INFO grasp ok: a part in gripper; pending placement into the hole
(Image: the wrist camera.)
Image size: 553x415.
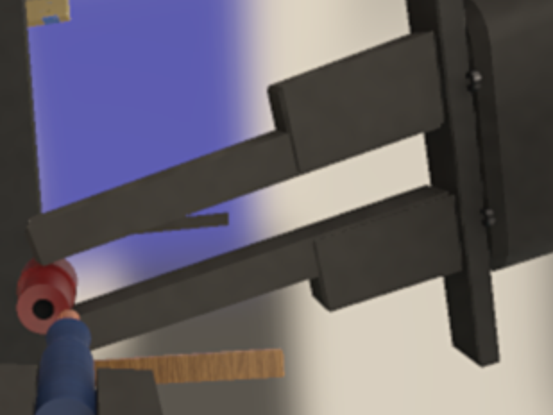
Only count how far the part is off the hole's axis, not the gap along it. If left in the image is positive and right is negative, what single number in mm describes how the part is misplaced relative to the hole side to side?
-7 mm

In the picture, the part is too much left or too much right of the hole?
Too much right

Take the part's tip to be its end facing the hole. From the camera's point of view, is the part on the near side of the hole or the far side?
The far side.

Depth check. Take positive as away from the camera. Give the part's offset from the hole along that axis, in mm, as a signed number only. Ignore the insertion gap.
+2

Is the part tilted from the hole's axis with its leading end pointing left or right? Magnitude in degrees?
1 degree left

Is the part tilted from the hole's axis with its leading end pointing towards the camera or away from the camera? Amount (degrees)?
0 degrees
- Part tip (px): (69, 320)
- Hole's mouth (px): (43, 309)
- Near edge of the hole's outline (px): (44, 298)
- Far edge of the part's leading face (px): (67, 330)
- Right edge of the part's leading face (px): (79, 321)
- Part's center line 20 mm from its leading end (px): (67, 351)
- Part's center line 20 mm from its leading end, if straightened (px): (65, 350)
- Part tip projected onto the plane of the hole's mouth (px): (69, 319)
